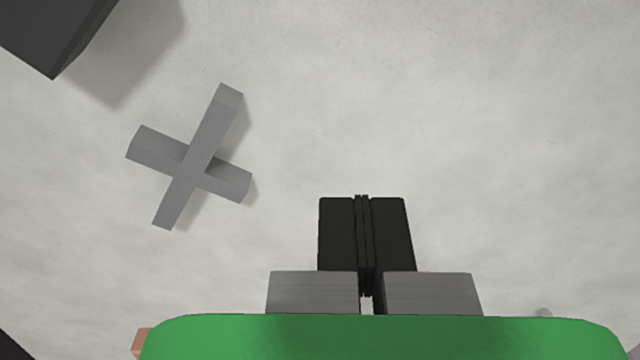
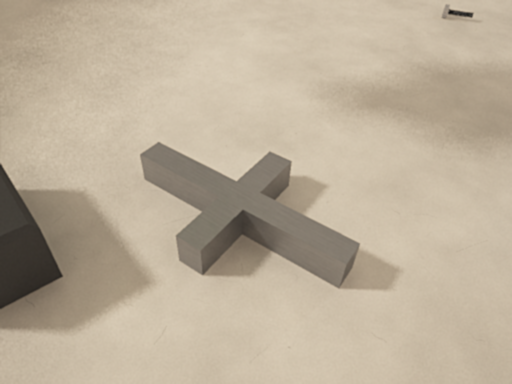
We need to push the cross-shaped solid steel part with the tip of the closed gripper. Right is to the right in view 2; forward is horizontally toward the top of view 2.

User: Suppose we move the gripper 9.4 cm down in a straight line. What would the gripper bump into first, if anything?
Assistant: Nothing
